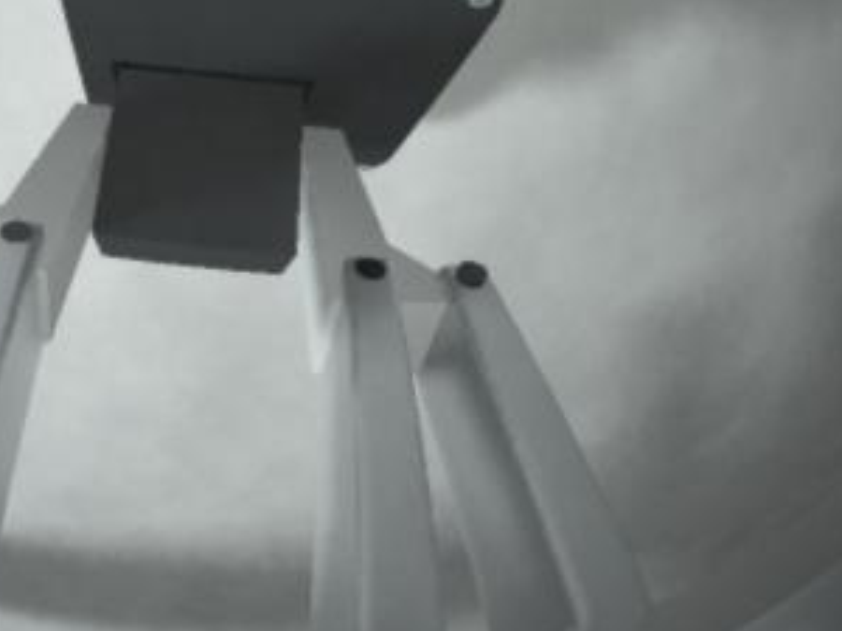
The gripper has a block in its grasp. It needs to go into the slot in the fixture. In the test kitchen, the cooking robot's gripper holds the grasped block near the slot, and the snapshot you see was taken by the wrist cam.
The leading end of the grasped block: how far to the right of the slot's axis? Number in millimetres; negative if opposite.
0
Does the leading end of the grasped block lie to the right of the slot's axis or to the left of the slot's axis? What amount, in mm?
0 mm
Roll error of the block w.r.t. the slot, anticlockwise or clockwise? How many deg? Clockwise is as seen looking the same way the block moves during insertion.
0 degrees
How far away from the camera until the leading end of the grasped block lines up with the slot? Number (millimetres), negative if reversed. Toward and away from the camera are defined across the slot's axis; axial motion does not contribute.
0
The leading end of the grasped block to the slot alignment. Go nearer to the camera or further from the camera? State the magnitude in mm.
0 mm
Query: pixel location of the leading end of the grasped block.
(209, 96)
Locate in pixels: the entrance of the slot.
(210, 96)
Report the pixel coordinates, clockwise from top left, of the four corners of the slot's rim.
(118, 65), (306, 84), (291, 123), (125, 105)
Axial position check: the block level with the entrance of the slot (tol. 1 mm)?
Yes
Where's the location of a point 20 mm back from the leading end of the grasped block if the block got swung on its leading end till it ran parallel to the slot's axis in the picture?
(200, 186)
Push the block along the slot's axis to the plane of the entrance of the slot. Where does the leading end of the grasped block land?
(209, 96)
